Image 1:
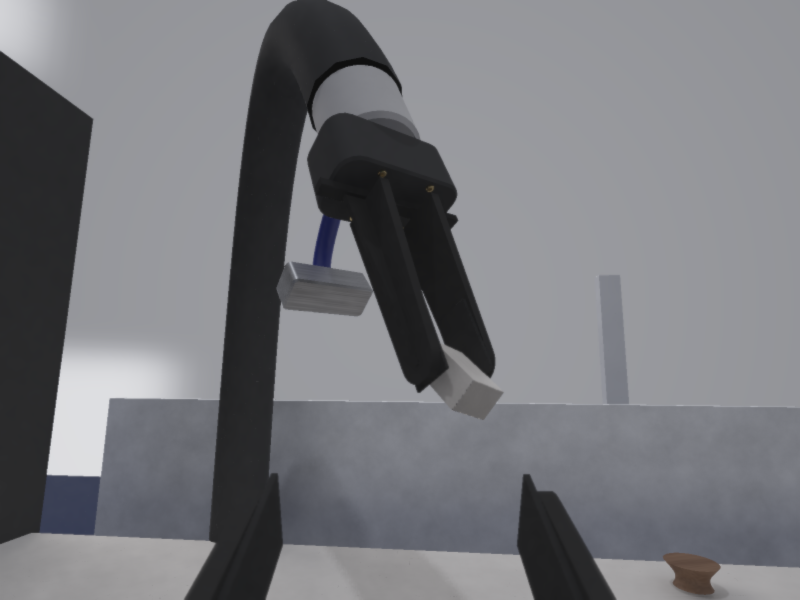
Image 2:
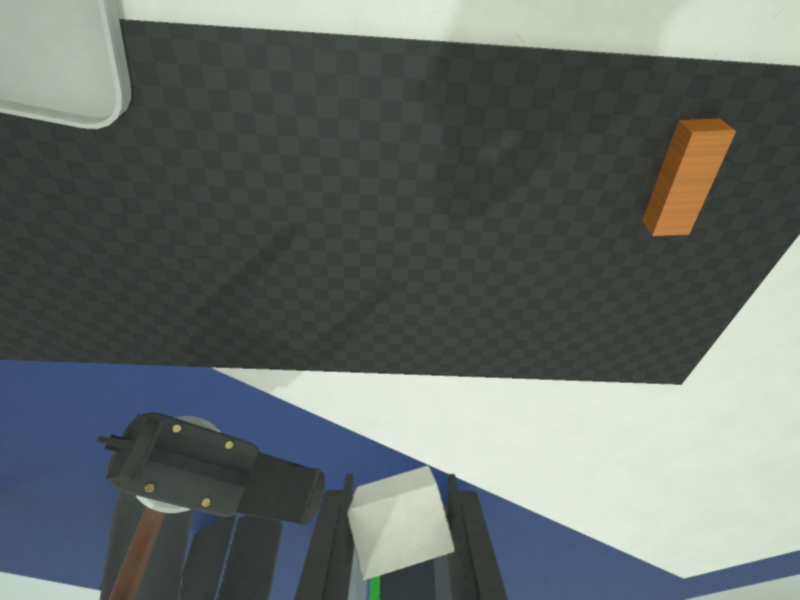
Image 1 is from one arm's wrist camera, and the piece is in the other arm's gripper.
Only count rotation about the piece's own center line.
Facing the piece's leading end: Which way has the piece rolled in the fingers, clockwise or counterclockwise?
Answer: Clockwise
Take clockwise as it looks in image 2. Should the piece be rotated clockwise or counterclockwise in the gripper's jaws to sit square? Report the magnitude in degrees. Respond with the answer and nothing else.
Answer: Clockwise, 16.2 degrees
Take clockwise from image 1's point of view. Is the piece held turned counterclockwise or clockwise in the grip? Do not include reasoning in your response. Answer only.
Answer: Clockwise
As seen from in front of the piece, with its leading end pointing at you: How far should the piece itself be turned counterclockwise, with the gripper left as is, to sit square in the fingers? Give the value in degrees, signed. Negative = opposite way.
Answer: 16.2
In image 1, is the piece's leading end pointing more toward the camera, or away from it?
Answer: Toward
